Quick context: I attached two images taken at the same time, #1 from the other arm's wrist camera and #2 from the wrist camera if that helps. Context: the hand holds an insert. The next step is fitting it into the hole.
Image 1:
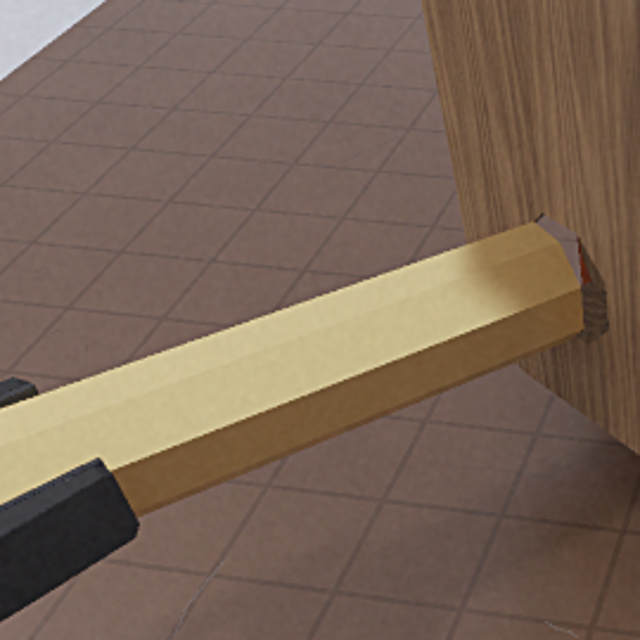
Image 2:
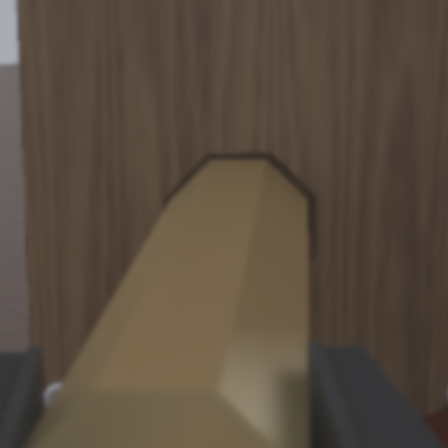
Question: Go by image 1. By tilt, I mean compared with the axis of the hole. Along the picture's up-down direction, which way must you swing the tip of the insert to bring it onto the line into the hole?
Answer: Upward

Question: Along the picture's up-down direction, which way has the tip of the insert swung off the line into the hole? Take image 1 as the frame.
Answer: Downward

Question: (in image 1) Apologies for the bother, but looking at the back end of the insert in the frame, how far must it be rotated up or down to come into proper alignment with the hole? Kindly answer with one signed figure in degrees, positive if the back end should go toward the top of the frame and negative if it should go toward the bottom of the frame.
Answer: -5°

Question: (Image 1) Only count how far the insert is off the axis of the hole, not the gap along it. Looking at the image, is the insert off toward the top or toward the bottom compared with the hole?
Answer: It's off toward the top of the image.

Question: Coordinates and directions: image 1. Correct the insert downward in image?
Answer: Yes

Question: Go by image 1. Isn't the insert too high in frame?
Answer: Yes

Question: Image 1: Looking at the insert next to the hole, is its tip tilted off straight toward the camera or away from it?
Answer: Its tip is tilted off toward the camera.

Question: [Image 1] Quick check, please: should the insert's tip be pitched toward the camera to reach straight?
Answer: No

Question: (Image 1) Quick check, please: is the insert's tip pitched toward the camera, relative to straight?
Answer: Yes
